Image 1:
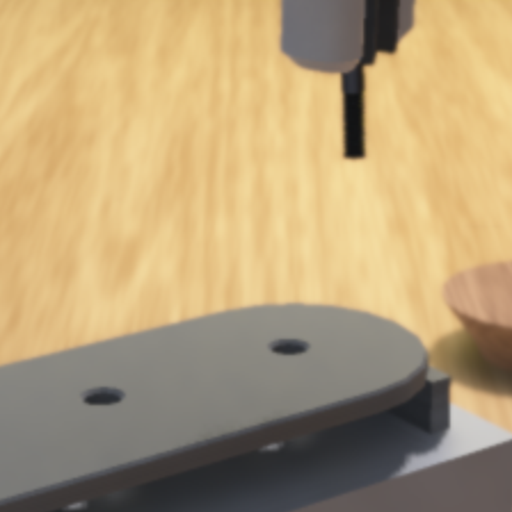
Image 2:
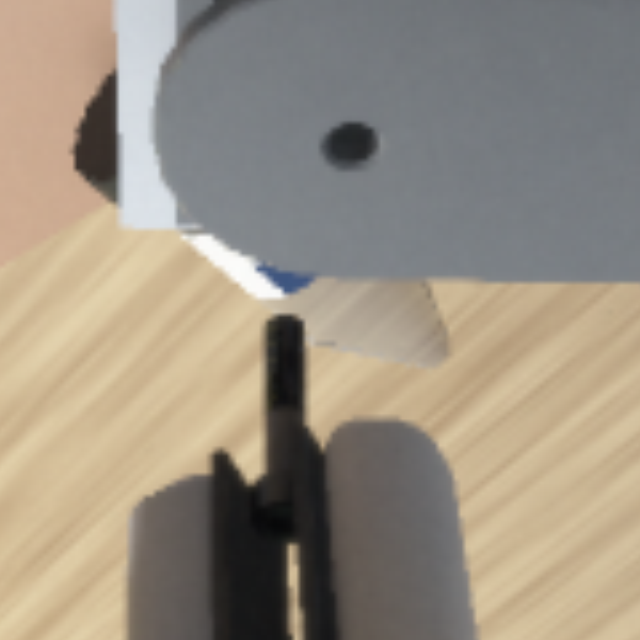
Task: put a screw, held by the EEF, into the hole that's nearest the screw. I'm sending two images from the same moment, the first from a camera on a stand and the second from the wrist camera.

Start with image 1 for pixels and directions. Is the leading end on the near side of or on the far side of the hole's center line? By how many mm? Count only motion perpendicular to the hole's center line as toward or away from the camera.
far side, 0.2 mm

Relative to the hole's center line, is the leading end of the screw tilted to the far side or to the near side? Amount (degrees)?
near side, 4°

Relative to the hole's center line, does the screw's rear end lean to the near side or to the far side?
far side

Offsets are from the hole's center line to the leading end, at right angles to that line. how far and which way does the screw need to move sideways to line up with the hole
7.7 mm left

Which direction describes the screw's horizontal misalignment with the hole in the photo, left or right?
Right
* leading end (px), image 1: (354, 157)
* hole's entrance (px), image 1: (288, 346)
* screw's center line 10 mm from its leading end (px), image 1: (352, 75)
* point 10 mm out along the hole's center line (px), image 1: (289, 269)
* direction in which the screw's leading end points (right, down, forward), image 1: [0.02, 0.99, 0.17]
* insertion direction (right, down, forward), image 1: [-0.01, 0.97, 0.24]
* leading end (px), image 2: (284, 326)
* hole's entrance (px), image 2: (353, 146)
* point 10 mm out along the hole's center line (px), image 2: (360, 233)
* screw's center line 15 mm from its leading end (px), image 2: (286, 508)
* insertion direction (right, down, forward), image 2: [0.05, -0.57, 0.82]
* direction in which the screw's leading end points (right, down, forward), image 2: [0.07, -0.63, 0.77]
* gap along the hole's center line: 24.1 mm
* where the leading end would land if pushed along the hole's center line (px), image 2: (276, 104)
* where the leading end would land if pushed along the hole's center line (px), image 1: (352, 346)

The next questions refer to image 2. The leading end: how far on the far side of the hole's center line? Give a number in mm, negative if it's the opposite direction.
-4.9

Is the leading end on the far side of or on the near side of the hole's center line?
near side
